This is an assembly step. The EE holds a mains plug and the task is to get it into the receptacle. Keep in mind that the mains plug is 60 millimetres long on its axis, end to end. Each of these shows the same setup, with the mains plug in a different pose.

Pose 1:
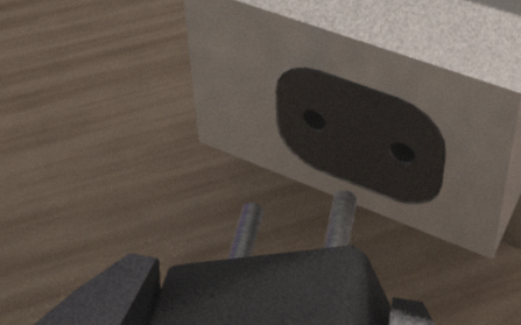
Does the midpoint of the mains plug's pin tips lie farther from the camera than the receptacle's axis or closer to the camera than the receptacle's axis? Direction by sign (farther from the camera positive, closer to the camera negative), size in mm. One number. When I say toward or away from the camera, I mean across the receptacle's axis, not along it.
6
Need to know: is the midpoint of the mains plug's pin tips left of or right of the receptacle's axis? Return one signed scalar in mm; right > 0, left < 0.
-3
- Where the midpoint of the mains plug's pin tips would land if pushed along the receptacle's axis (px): (335, 146)

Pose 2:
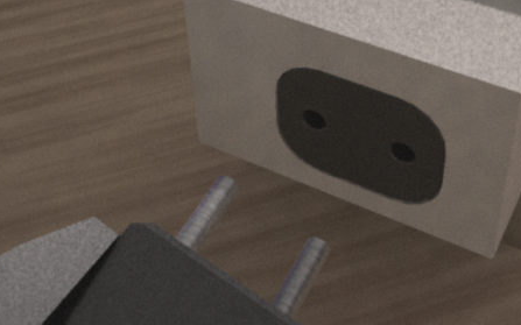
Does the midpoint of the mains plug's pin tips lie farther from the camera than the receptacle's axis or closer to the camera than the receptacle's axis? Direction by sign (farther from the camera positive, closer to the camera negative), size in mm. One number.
-3
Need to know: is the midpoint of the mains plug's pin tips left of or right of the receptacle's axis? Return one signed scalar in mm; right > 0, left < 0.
-5
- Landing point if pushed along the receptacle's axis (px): (340, 114)

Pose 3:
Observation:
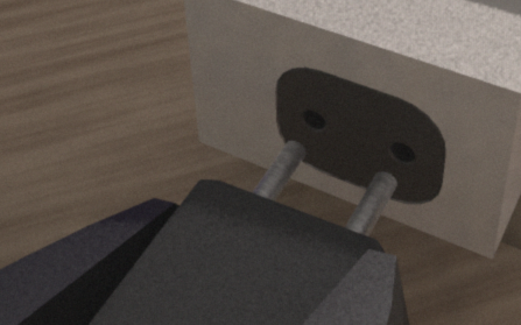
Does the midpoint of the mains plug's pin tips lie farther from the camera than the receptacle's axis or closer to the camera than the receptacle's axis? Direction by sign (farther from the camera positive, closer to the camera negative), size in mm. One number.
0
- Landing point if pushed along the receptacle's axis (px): (356, 138)

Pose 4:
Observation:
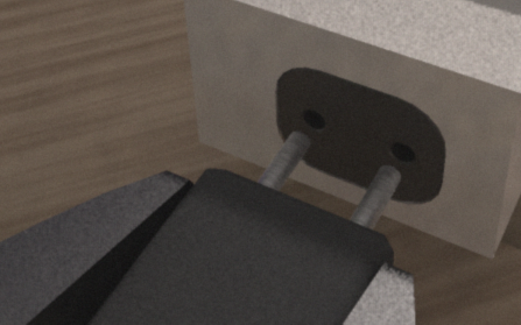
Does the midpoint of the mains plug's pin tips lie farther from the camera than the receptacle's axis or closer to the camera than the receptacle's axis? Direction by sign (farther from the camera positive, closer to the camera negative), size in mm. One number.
0
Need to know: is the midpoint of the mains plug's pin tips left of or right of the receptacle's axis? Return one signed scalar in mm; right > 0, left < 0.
0
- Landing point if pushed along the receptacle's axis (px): (356, 137)

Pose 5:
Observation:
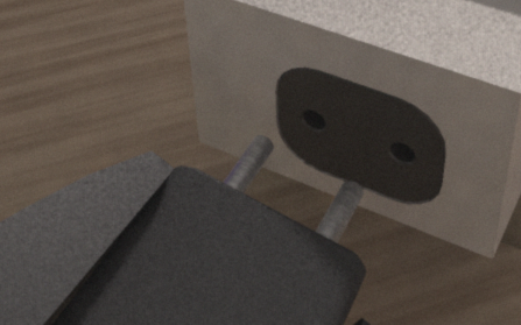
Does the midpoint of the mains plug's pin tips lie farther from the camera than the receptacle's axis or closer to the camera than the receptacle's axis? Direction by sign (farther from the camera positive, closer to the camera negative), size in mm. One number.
2
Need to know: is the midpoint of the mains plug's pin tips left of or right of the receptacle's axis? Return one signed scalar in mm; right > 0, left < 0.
-5
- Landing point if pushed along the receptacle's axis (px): (333, 127)

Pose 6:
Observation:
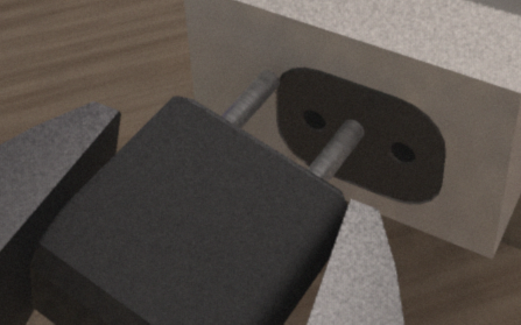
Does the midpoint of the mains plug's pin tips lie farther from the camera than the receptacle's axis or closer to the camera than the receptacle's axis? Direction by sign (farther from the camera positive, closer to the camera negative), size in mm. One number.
-5
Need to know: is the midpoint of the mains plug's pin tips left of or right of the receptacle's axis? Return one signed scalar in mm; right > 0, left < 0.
-11
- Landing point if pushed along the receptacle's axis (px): (320, 91)

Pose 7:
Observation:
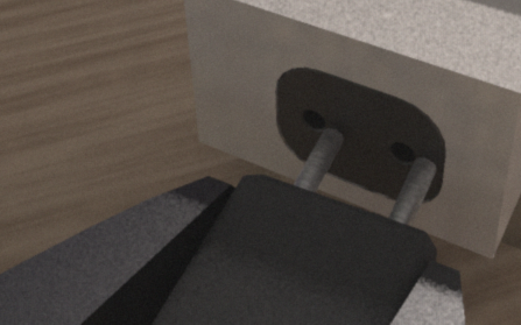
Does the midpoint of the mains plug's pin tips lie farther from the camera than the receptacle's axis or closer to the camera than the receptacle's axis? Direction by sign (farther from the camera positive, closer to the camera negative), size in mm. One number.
-2
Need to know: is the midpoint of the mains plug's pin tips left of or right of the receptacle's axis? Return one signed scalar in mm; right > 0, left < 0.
5
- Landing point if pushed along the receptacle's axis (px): (380, 146)

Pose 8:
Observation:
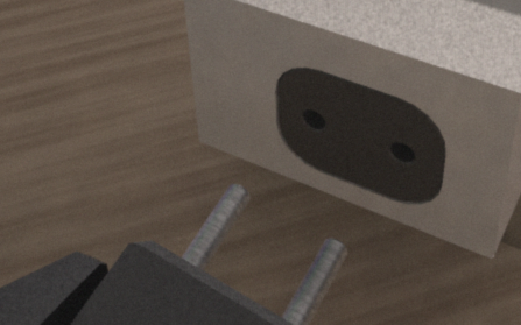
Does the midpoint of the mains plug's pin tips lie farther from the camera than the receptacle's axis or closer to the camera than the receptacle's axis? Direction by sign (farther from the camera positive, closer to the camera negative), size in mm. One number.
-6
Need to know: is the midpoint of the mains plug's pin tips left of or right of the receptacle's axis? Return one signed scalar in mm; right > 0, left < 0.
-3
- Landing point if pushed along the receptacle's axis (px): (356, 111)
